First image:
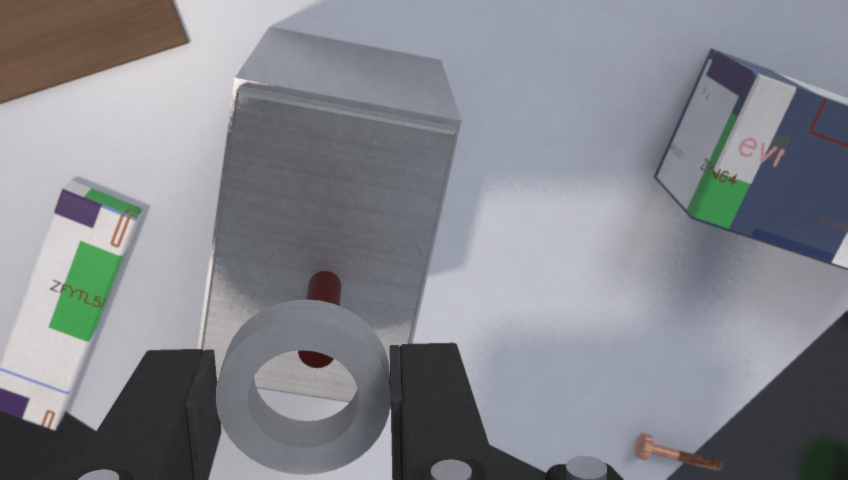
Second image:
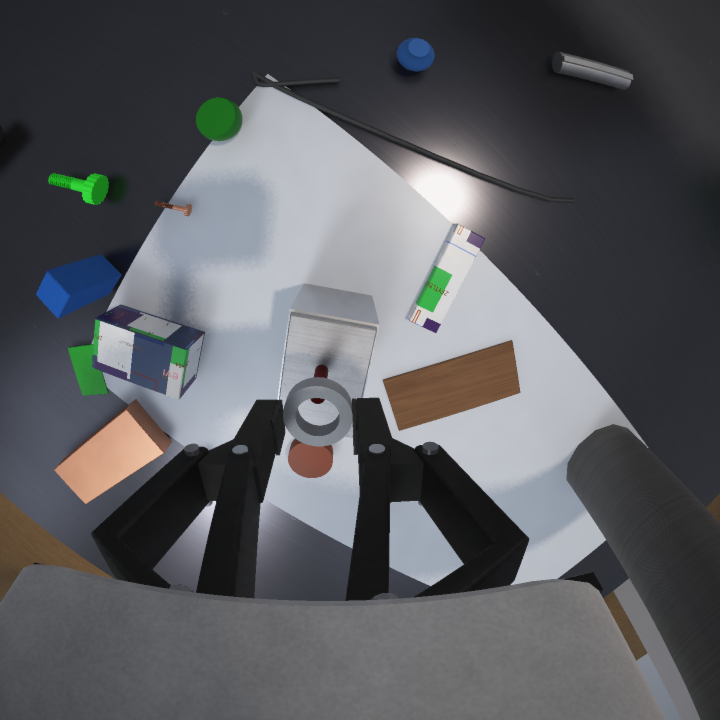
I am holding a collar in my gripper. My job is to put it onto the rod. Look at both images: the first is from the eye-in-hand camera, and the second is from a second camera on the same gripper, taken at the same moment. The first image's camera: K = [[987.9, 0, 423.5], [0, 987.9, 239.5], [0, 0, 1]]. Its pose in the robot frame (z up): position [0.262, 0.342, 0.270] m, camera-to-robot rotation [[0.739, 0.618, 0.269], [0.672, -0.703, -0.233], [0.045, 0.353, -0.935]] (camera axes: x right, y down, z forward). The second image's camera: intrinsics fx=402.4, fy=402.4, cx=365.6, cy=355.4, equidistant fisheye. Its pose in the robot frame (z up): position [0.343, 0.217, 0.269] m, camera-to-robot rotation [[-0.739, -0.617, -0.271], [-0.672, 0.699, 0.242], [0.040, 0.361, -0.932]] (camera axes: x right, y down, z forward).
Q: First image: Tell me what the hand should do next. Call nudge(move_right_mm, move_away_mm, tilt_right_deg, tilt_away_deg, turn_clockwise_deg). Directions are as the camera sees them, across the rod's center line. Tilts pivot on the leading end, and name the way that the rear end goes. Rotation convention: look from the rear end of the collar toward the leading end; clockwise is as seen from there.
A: nudge(1.1, 0.0, 0, 1, 0)
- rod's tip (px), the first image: (317, 351)
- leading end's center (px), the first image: (307, 374)
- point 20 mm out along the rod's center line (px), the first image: (309, 415)
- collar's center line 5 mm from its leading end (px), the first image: (304, 390)
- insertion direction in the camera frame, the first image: [-0.04, -0.35, 0.93]
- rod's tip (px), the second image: (317, 397)
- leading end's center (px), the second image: (318, 407)
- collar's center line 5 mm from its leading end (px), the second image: (318, 413)
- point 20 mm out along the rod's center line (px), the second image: (313, 422)
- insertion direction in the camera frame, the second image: [-0.04, -0.36, 0.93]
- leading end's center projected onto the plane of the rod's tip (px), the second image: (320, 397)
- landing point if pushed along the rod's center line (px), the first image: (310, 350)
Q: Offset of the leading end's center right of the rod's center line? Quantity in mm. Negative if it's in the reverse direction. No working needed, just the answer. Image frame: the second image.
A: 1
